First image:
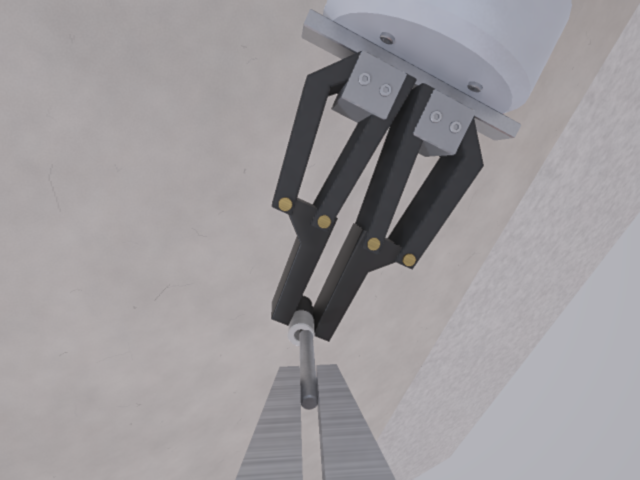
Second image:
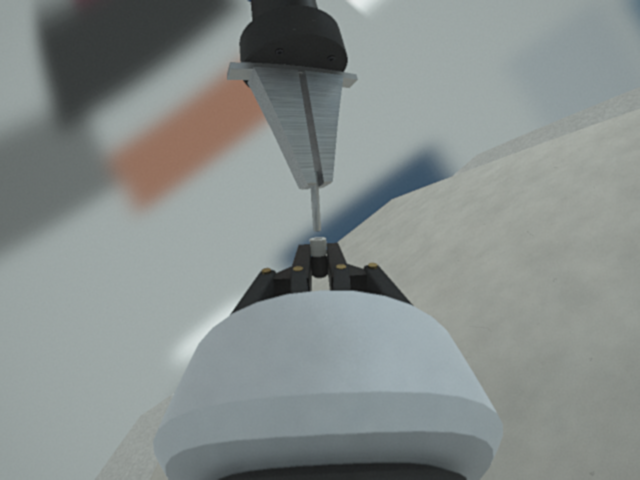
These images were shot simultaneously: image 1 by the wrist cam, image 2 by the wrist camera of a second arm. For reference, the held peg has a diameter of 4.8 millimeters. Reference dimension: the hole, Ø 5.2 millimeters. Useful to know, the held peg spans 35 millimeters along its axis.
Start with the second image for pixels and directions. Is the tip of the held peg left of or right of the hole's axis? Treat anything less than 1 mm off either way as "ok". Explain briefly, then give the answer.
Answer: Tip at (317, 230), hole at (317, 238)
Gap along the axis ≈ 5.3 mm
Pushed straight in, it lands at (317, 239)
Its miss has a component of 0.2 px left
Scale that way ≈ 1.67 px/mm
Offset = 0.2 / 1.67 = 0.1 mm
=> ok

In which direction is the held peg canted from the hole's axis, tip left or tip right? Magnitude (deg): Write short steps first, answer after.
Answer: Tip at (317, 230)
20 mm back along its center line: (315, 196)
If it were straight, that would be at (315, 196)
The difference has a component of 0.0 px right
At about 1.73 px/mm, that's 0.0 / 1.73 = 0.0 mm
Its rear end leans asin(0.0 / 20) = 0° that way
=> 0°

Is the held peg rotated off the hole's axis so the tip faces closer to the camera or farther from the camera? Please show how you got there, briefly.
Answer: If it were straight, the held peg would be seen about 82° from end-on
It's seen about 80° from end-on
Its rear end leans 82 - 80 = 2° closer to the camera, so its tip points farther from the camera
=> farther

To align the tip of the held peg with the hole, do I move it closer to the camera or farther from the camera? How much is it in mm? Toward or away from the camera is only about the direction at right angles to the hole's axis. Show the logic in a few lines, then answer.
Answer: The second image: tip at (317, 230), hole at (317, 238)
The first image: tip at (306, 335), hole at (301, 335)
Let g be the gap along the axis, d the offset away from the second image's camera, and s the offset to the right in the second image
s ≈ -0.1 mm
In the second image it looks 4.5 mm out along the axis: 0.99 g + 0.16 d = 4.5
In the first image it looks -0.2 mm out along the axis: 0.55 g + 0.76 d - 0.35 s = -0.2
Solving: g = 5.2 mm, d = -4.1 mm
=> 4.1 mm farther
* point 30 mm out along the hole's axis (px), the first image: (300, 392)
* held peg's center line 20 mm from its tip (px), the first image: (307, 369)
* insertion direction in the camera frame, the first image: [-0.05, -0.33, 0.94]
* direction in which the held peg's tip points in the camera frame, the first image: [-0.06, -0.30, 0.95]
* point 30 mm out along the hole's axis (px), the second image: (314, 188)
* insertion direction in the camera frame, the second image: [0.06, 0.98, 0.17]
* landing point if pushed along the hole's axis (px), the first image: (305, 327)

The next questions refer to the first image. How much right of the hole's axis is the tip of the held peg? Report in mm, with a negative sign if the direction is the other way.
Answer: 1.8

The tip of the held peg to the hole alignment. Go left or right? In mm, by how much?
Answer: 1.8 mm left
